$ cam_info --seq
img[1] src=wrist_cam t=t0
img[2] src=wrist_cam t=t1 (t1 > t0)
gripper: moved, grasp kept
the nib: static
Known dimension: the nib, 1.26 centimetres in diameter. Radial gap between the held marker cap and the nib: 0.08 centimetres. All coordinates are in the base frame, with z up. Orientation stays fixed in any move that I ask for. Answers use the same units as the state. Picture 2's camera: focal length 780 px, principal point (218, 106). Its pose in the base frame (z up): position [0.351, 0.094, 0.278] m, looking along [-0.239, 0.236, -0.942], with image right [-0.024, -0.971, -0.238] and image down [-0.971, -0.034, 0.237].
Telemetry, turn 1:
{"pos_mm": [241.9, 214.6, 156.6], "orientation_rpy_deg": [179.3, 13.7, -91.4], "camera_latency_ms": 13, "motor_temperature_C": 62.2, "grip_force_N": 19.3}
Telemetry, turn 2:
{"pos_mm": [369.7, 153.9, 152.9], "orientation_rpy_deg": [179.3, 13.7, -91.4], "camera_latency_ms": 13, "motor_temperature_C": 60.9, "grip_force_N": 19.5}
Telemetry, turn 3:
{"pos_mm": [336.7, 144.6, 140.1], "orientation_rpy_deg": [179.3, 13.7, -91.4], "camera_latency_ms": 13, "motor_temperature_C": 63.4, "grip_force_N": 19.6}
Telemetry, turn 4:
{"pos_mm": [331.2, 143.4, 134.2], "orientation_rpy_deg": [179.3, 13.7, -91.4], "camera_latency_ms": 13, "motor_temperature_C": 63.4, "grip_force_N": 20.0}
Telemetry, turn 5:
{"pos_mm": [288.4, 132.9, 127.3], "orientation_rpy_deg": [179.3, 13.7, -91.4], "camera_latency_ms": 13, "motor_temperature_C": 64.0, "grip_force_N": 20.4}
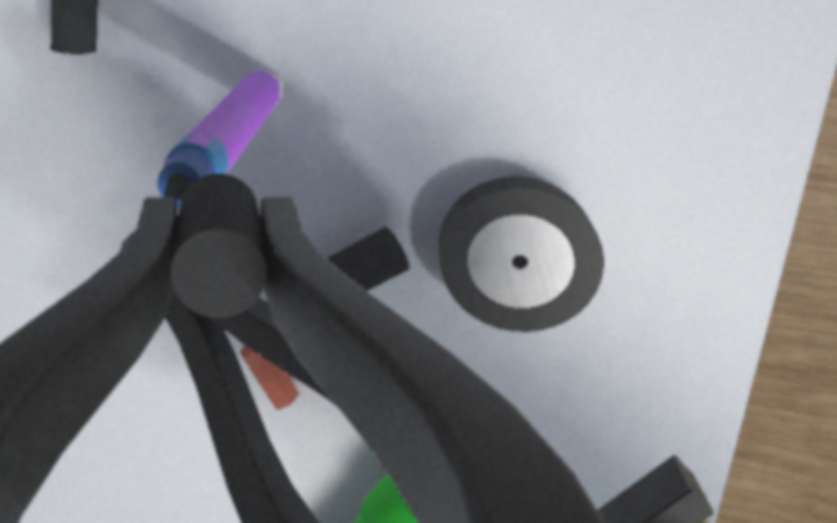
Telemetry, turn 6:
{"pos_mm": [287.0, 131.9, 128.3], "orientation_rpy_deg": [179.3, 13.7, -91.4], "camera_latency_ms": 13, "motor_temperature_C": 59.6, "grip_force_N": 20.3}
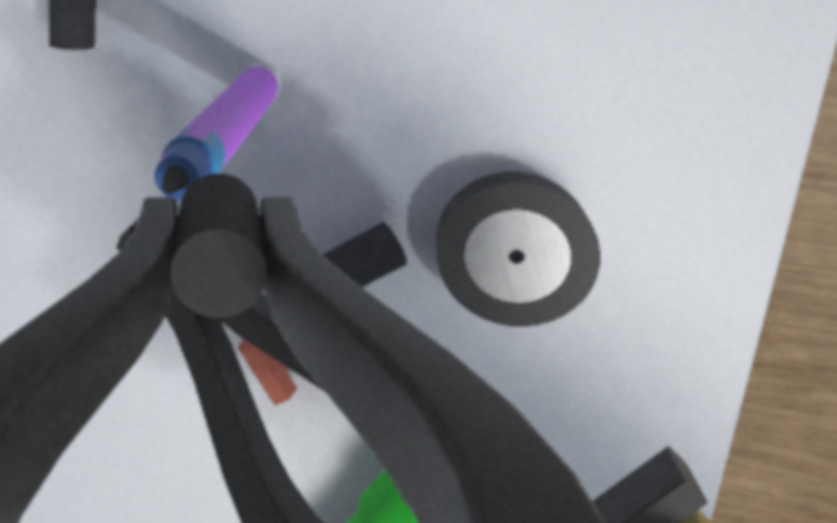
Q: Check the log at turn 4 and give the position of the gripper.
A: [331.2, 143.4, 134.2]
